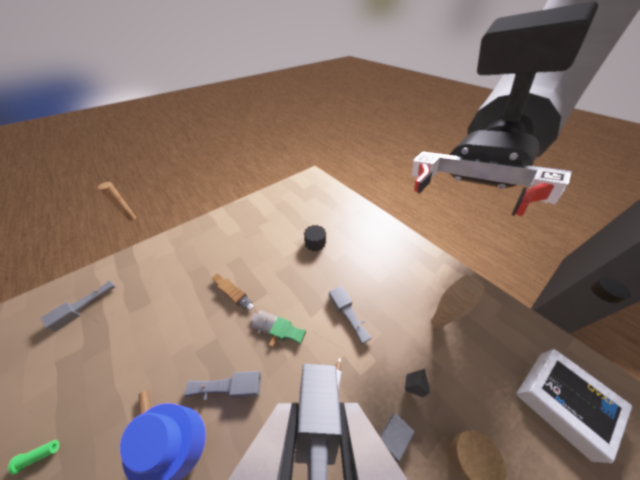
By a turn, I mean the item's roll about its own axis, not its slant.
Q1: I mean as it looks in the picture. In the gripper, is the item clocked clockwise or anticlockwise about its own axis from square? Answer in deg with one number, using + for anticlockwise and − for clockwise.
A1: -6.0
